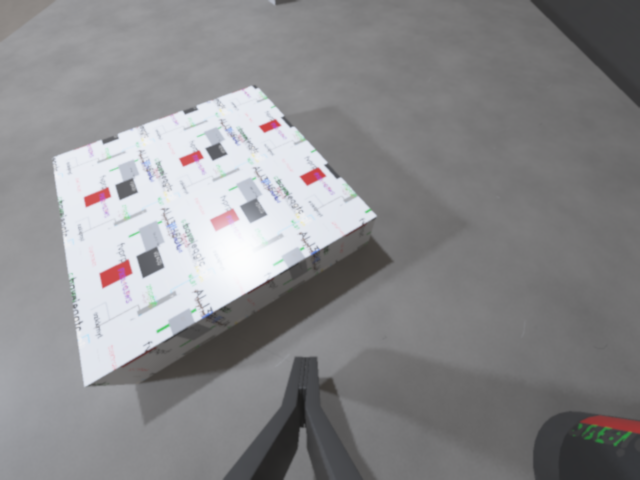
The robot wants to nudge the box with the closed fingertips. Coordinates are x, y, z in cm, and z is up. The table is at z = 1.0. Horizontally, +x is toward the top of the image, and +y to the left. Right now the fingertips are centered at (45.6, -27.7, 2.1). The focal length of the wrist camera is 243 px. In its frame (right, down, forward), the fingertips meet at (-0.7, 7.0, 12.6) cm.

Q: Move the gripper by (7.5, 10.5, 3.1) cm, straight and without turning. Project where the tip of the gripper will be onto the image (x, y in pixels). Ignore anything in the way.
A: (120, 222)

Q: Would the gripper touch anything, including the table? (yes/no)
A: yes

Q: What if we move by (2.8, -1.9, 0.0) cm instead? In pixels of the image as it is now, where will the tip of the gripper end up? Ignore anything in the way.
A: (340, 318)
